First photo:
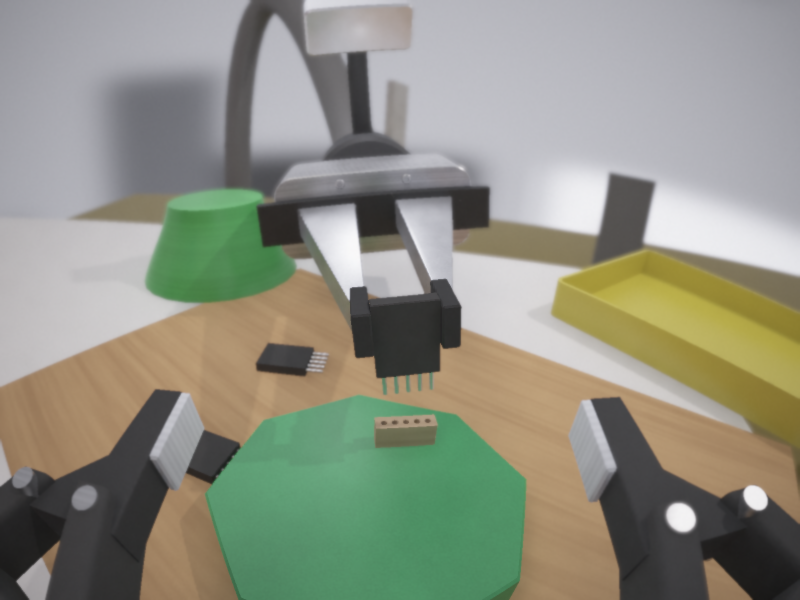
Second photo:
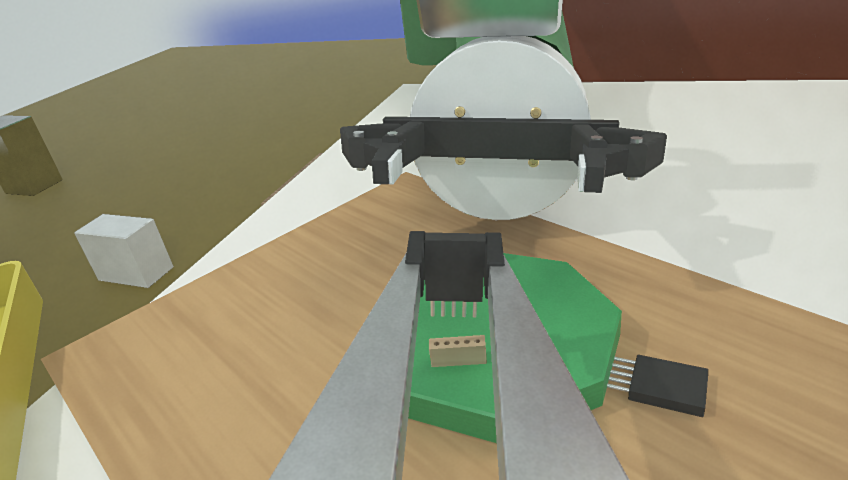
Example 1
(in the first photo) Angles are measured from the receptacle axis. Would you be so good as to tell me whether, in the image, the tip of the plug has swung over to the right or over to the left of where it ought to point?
It has swung 6° over to the right.
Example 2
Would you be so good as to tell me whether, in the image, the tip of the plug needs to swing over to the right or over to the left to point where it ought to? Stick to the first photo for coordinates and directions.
It needs to swing 6° over to the left.
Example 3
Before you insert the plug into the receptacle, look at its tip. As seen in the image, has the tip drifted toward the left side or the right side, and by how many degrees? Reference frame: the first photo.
The right side, 6 degrees
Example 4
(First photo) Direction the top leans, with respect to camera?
Toward the camera.
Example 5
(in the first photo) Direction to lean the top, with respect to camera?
Away from the camera.
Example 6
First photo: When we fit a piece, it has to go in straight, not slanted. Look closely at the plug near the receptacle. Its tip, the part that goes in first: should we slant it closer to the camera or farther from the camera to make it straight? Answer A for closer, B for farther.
A
